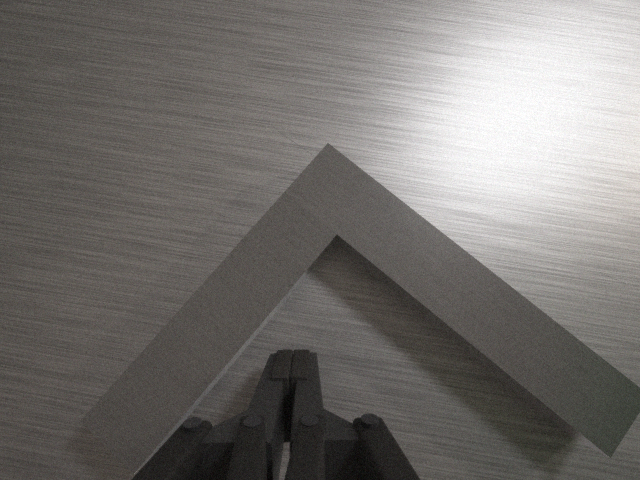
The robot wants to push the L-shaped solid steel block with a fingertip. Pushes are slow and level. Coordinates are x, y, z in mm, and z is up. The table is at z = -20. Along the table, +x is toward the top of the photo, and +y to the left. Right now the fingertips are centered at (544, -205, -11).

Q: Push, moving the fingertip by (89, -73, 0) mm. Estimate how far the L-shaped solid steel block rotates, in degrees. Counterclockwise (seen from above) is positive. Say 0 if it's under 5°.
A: 0

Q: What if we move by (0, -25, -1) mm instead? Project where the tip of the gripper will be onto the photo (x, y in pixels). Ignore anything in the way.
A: (358, 377)

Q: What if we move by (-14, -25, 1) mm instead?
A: (362, 417)
